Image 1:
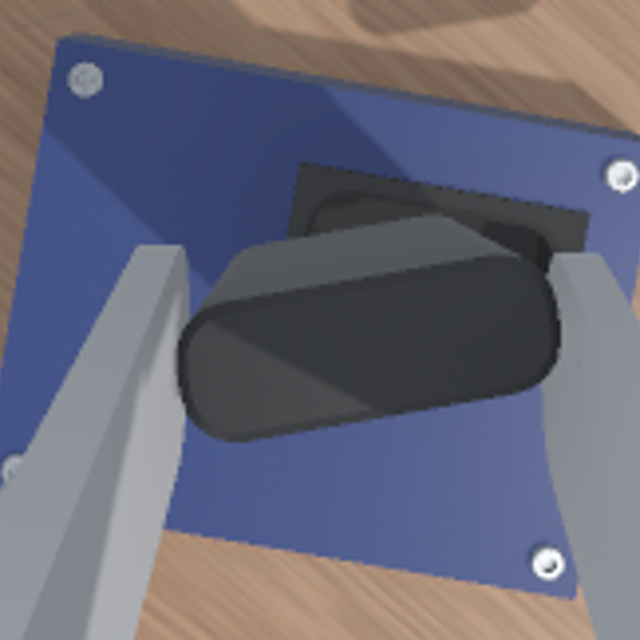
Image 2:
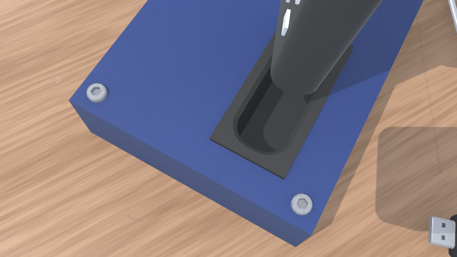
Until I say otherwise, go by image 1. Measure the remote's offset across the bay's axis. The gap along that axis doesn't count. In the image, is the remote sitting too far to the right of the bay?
No

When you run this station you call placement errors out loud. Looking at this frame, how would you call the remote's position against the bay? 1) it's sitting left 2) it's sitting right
1

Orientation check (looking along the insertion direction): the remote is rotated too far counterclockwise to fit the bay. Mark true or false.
True

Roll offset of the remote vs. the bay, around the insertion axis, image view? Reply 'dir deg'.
ccw 20

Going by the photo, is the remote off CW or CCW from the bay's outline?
It's off 20° CCW.

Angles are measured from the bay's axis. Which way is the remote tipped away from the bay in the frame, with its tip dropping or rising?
dropping

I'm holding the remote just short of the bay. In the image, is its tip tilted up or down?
Down

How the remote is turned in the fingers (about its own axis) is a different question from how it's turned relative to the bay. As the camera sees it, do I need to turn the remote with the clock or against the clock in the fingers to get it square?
with

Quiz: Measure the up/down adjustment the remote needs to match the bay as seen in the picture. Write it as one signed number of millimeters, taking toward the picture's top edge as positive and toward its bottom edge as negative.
+1.0 mm

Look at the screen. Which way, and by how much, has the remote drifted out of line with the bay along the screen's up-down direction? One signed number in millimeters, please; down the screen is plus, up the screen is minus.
+1.0 mm
